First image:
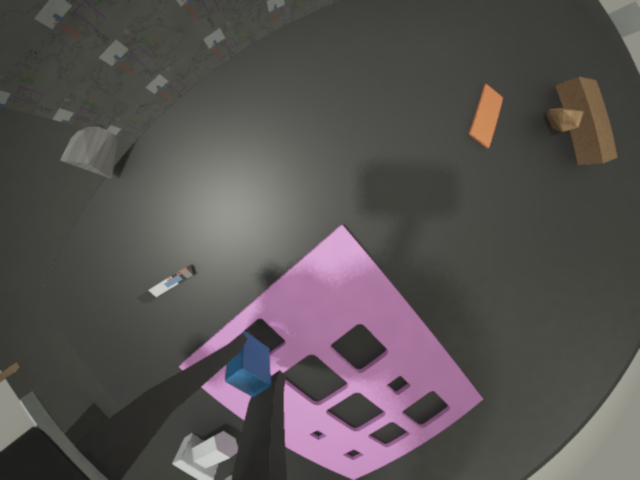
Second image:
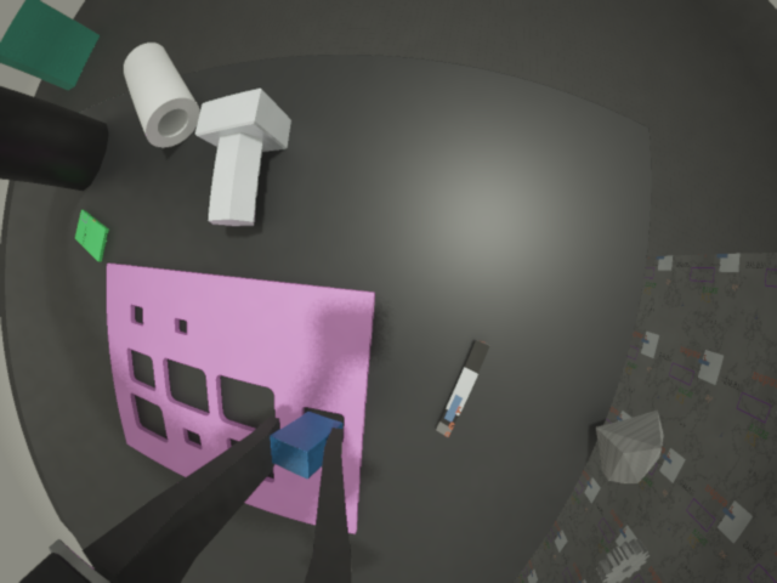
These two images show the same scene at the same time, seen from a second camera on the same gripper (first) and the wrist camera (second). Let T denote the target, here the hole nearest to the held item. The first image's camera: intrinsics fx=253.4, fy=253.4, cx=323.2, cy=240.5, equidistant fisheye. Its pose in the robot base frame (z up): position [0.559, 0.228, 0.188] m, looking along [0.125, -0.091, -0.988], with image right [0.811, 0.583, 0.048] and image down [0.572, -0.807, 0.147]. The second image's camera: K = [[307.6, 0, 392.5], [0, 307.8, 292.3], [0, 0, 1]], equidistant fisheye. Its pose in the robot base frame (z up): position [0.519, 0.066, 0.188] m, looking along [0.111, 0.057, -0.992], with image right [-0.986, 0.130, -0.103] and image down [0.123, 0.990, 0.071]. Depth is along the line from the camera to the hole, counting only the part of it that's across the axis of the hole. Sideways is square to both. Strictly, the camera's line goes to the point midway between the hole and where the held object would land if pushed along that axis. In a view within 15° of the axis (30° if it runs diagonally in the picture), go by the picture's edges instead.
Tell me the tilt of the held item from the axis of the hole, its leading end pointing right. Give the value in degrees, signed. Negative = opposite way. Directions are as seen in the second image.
12
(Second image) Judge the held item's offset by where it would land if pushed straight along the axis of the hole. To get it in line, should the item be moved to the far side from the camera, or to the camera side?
To the far side from the camera, 6.6 mm.
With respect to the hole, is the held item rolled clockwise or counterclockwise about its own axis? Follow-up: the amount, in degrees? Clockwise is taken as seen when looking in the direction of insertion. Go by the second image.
0°
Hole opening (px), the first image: (263,338)
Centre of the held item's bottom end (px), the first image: (249,346)
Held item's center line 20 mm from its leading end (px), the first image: (248,370)
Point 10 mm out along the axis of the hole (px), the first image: (260,346)
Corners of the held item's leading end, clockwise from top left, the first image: (228,343), (244,330), (269,348), (253,360)
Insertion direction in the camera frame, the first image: [-0.05, -0.15, 0.99]
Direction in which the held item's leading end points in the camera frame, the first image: [-0.20, -0.32, 0.93]
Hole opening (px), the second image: (322,425)
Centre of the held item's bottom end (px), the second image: (324,429)
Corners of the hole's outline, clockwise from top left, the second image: (301,405), (345,414), (343,444), (301,435)
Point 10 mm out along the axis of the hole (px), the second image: (316,434)
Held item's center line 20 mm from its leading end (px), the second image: (301,447)
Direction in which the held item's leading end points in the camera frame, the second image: [0.34, -0.05, 0.94]
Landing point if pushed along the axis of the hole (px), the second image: (331,419)
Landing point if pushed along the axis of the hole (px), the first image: (253,337)
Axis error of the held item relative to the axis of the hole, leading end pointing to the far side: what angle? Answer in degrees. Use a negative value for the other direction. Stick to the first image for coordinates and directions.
-6
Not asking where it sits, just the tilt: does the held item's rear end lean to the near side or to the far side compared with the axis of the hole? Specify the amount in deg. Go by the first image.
6° to the far side
